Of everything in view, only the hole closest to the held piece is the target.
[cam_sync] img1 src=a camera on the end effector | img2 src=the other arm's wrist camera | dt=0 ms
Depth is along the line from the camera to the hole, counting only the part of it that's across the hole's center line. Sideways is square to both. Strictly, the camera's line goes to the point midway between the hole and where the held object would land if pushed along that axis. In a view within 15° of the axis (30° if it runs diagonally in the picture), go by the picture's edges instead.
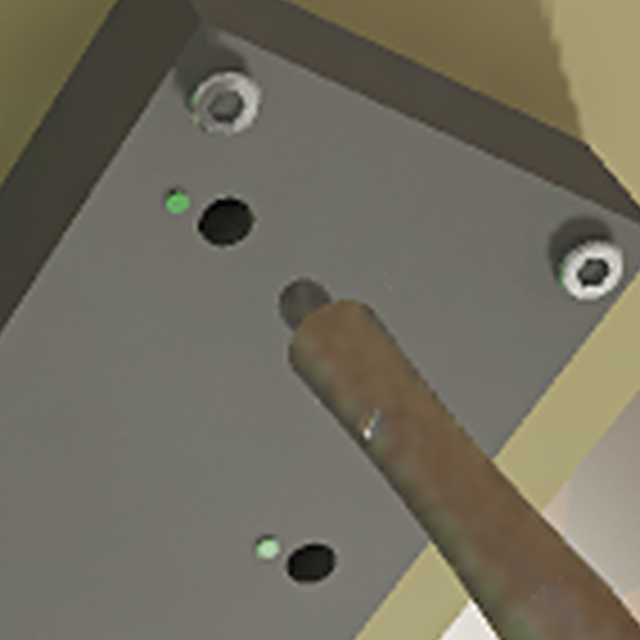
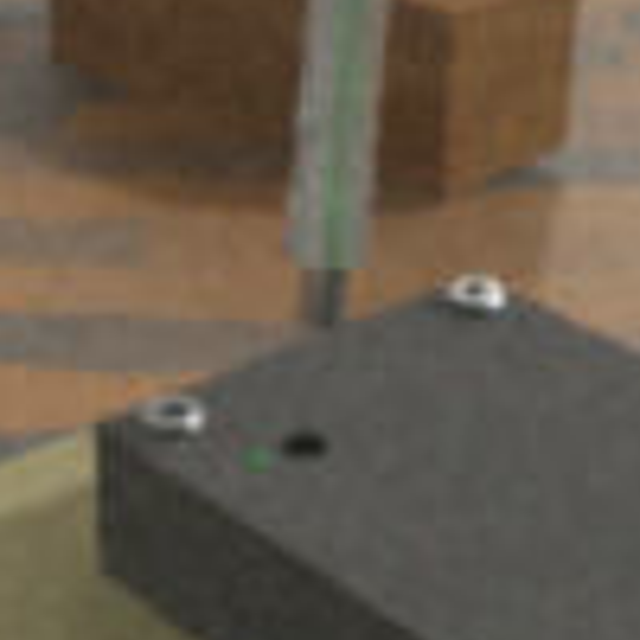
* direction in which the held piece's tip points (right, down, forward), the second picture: [-0.05, 0.92, 0.38]

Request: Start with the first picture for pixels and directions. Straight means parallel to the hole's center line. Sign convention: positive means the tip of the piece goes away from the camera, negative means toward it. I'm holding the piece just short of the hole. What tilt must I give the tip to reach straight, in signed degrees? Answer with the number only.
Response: 4
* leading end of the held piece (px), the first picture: [299, 298]
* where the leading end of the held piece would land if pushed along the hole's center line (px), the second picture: [317, 431]
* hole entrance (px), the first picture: [226, 222]
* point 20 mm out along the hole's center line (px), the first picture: [291, 354]

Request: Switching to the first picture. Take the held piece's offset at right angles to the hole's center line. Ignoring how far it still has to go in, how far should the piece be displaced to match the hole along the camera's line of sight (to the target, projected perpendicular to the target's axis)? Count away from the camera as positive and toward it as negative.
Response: -2 mm
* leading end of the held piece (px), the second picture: [320, 321]
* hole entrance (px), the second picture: [302, 445]
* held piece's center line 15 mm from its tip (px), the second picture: [333, 166]

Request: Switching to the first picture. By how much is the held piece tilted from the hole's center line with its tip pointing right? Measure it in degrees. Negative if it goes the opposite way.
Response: -8
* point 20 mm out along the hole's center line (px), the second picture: [306, 256]
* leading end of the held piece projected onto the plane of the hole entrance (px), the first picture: [260, 223]
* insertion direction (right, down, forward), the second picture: [0.03, 0.86, 0.51]
